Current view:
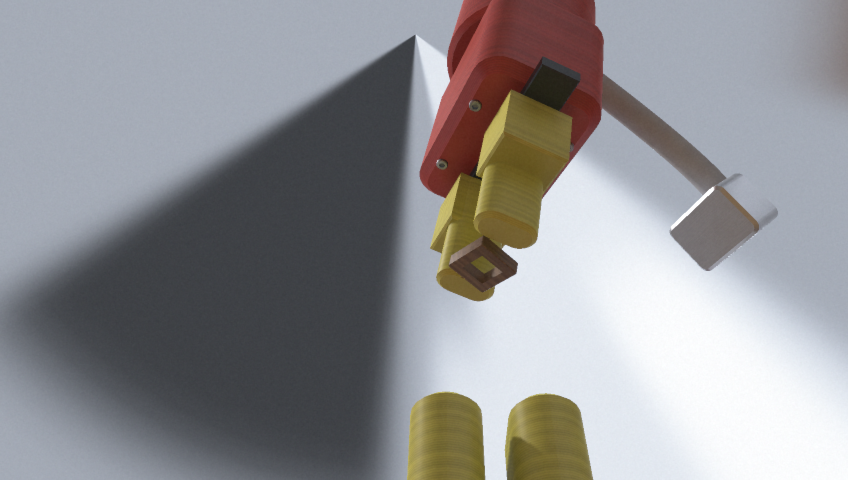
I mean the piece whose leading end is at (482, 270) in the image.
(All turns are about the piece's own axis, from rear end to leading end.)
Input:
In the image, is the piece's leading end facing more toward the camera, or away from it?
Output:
Toward
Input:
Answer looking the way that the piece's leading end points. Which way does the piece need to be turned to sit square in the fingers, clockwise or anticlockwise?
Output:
Clockwise
